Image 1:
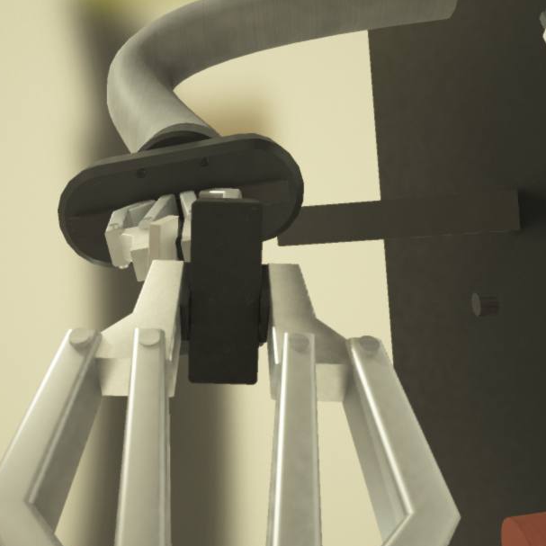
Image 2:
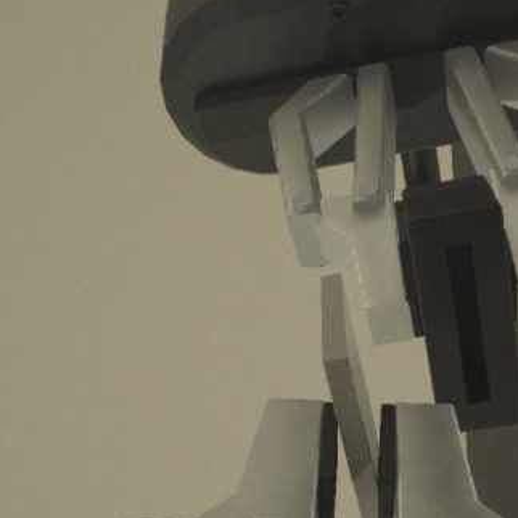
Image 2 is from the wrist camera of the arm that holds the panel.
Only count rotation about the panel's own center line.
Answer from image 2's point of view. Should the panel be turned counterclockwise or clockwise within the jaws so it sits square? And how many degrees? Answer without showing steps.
clockwise, 13 deg
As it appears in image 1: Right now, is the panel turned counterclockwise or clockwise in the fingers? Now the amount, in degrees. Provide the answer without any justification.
clockwise, 13 deg
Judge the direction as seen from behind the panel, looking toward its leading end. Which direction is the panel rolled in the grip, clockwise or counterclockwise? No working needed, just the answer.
counterclockwise
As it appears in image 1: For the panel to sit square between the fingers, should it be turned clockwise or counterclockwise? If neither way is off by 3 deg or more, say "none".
counterclockwise
